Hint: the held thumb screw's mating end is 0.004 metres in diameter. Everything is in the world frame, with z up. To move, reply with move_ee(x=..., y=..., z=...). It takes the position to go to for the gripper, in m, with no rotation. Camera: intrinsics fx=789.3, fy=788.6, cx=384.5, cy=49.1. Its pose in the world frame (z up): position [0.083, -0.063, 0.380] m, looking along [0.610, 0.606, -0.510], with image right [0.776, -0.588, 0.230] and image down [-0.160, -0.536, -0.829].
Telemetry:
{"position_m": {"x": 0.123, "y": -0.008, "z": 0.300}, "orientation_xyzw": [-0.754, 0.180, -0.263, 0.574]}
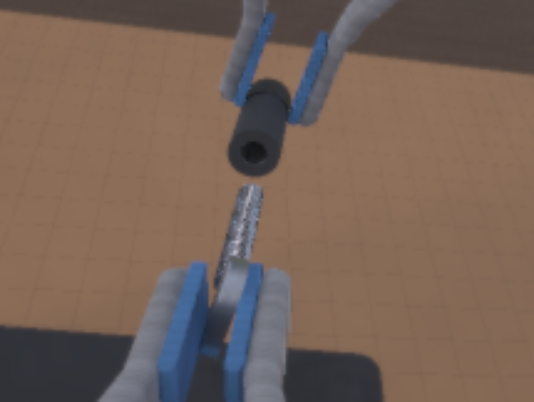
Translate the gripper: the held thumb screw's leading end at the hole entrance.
move_ee(x=0.135, y=0.010, z=0.290)
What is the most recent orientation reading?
[-0.754, 0.180, -0.263, 0.574]
